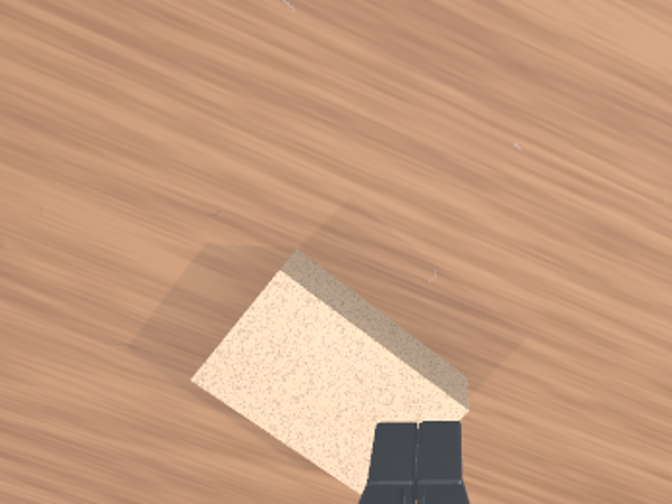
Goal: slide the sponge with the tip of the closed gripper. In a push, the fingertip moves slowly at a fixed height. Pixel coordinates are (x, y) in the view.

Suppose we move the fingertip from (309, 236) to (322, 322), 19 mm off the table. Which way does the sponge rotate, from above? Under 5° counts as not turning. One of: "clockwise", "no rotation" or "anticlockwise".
anticlockwise
